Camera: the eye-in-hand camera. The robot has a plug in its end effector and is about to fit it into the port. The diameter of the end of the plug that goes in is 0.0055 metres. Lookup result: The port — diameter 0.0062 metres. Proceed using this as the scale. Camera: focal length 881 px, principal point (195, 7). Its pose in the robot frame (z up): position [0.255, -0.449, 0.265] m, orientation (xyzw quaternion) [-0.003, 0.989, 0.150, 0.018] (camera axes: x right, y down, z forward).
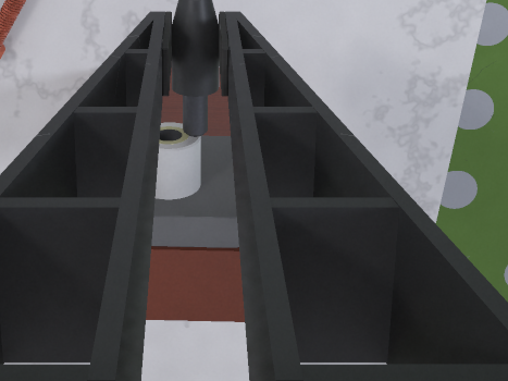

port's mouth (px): (168, 135)
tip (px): (195, 133)
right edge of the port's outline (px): (182, 135)
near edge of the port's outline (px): (168, 141)
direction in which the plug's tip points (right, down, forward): [0.00, 0.96, 0.30]
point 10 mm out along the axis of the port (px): (168, 93)
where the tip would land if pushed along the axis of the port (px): (195, 133)
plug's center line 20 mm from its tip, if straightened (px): (195, 48)
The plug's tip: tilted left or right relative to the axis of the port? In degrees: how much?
0.0°
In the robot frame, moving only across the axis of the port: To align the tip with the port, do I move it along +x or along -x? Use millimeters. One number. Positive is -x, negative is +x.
-6
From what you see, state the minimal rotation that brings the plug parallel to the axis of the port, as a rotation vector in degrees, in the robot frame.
[0, 0, 0]
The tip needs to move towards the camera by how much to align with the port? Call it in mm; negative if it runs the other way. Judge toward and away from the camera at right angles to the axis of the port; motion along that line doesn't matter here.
+1
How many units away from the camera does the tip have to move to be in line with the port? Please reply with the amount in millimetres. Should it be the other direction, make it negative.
-1
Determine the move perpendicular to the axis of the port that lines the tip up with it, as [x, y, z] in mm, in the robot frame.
[5.9, 0.0, 1.0]
